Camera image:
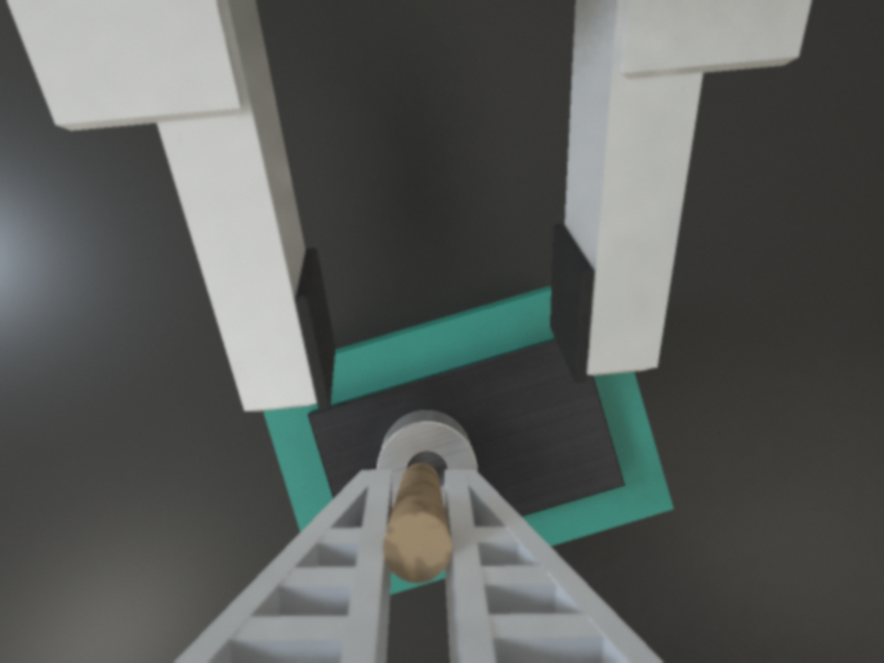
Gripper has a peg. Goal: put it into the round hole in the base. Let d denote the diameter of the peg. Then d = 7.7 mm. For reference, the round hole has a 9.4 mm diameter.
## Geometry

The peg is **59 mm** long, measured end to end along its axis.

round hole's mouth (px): (427, 471)
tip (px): (420, 481)
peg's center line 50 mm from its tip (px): (418, 531)
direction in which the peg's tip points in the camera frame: [-0.01, 0.12, 0.99]
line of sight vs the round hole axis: 14°

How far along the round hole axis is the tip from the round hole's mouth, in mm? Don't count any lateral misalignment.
Unclear when looking along the axis: probably 0 to 14 mm. A side view would settle it.
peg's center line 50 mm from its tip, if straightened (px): (419, 588)
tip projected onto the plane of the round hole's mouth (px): (420, 469)

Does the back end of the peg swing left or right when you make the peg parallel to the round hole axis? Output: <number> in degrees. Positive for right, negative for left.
0

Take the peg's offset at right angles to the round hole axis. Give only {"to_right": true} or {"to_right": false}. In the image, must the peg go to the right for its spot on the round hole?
{"to_right": true}

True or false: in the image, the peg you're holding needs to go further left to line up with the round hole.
False

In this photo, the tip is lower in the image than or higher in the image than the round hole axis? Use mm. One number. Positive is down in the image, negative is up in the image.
-0.6

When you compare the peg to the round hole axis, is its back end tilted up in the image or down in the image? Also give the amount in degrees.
up, 8°

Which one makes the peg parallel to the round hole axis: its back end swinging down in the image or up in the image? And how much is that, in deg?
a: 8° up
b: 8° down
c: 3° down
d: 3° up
b
